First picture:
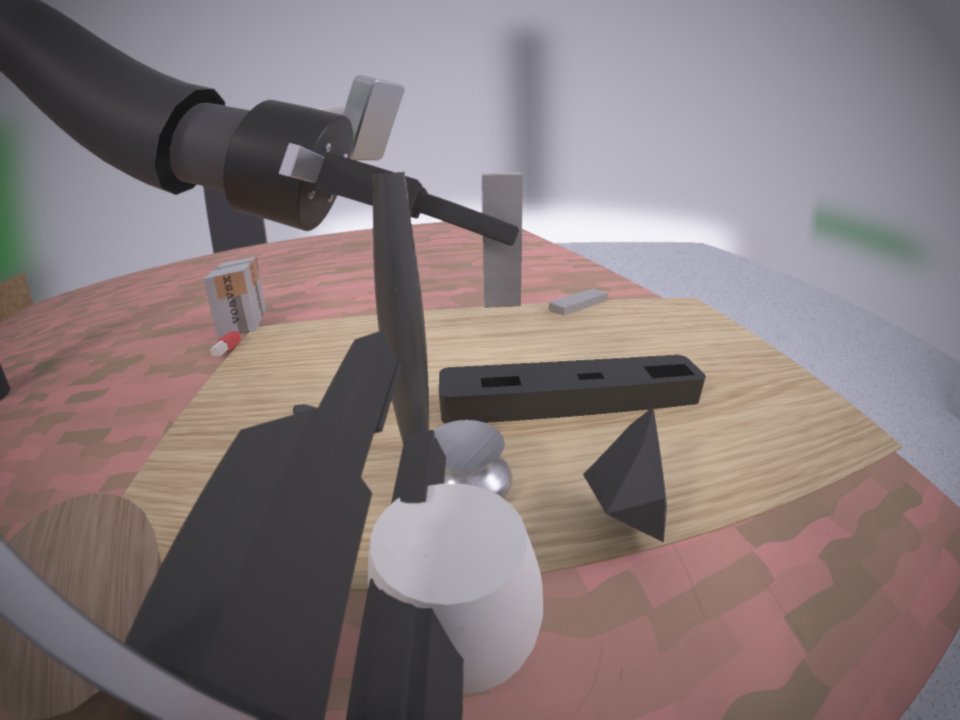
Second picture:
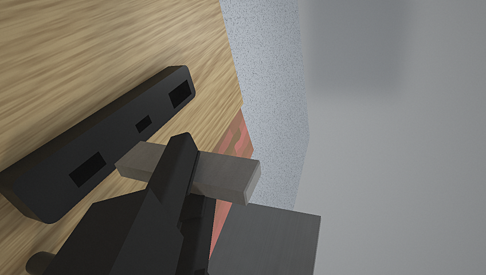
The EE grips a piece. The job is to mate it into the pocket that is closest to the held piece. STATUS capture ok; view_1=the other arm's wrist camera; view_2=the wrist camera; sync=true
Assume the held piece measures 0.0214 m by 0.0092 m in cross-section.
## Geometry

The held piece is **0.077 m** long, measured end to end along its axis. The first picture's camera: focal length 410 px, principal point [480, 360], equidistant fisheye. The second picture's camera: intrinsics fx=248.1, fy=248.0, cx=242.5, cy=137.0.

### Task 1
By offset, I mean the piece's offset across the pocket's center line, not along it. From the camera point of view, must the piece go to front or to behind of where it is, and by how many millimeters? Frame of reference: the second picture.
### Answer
To behind, 9 mm
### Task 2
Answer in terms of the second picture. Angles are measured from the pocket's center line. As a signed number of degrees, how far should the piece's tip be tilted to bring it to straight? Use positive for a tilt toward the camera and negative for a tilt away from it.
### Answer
-3°
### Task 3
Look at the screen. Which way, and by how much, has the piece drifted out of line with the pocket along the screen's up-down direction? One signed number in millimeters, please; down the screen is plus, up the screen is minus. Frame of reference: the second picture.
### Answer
-11 mm
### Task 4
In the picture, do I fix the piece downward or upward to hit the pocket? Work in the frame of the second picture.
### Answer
Fix it downward in the picture.
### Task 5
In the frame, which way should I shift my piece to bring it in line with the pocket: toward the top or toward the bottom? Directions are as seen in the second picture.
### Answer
bottom
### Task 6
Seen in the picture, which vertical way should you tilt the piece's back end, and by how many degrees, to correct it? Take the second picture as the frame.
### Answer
Up, 3°
